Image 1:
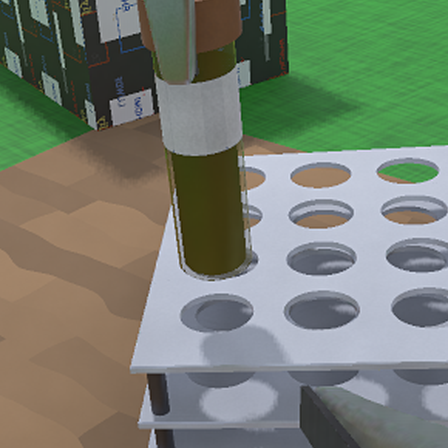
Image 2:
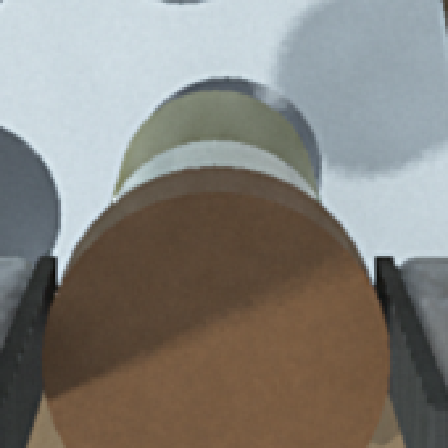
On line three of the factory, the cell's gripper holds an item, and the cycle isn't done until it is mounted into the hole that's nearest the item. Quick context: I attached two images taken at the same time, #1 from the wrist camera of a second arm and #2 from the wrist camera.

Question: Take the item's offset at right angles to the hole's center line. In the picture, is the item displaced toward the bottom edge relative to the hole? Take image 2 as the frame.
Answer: No

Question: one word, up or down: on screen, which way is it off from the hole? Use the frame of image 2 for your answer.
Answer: up

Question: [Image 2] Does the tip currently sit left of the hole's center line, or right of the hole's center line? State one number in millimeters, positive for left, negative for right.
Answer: 0

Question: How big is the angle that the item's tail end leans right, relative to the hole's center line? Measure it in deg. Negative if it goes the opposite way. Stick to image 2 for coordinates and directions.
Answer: +3.3

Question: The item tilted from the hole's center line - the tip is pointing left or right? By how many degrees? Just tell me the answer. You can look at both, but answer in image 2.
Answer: Left, 3.3 degrees

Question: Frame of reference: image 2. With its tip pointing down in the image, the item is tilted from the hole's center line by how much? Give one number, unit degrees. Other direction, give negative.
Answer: +0.2

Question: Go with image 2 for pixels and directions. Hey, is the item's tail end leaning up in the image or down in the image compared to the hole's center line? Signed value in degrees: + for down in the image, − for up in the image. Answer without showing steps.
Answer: -0.2

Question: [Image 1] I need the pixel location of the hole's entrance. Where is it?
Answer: (216, 312)

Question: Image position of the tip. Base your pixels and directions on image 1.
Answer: (216, 262)

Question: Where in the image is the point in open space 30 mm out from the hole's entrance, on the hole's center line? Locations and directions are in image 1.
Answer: (207, 214)

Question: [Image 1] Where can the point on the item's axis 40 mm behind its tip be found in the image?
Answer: (201, 124)

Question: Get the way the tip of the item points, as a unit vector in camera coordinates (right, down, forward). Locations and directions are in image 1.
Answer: [0.13, 0.81, 0.58]

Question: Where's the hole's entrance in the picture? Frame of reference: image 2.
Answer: (226, 171)

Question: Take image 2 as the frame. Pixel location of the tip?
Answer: (216, 185)

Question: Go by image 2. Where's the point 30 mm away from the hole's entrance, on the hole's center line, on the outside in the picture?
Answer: (209, 222)

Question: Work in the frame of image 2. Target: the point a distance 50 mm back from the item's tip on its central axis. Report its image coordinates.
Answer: (216, 289)

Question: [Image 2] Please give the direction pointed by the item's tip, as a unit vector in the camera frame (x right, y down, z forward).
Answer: [0.00, -0.13, 0.99]

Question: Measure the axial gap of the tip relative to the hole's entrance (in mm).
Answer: 16 mm

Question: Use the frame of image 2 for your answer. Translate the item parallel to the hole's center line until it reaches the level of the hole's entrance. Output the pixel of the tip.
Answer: (224, 161)

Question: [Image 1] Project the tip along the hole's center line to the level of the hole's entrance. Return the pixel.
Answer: (220, 312)

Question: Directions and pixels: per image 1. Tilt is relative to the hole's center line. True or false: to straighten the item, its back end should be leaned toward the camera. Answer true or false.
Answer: false

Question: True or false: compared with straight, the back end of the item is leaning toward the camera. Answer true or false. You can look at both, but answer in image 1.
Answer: true
